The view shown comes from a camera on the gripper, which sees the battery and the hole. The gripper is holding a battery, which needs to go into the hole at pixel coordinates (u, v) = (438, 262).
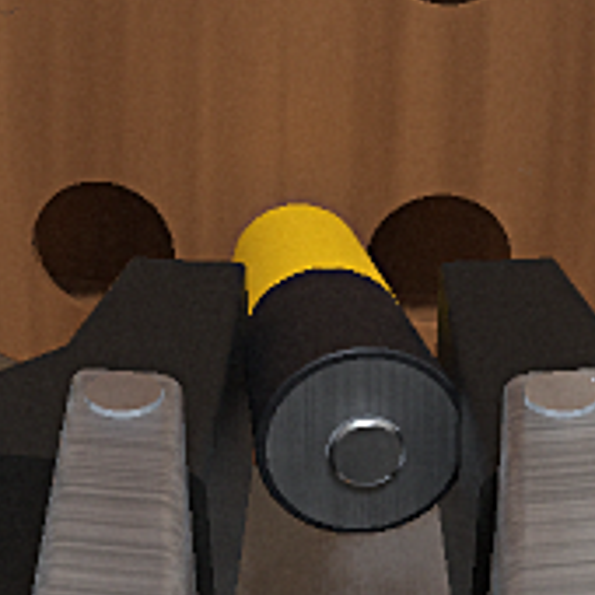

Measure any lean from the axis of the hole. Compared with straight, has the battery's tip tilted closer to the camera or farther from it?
Farther from the camera.
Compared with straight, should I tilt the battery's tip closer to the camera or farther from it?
Closer to the camera.
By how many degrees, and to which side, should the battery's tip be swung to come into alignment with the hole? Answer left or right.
7 degrees, right
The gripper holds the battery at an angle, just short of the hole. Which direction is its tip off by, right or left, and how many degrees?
Left, 7 degrees
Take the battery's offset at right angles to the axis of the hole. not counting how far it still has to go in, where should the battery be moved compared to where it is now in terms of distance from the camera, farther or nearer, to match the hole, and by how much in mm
farther, 3.2 mm
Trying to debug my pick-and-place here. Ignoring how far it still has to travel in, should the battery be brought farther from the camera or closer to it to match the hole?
Farther
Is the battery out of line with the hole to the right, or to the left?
left
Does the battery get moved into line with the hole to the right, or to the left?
right
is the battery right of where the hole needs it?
no
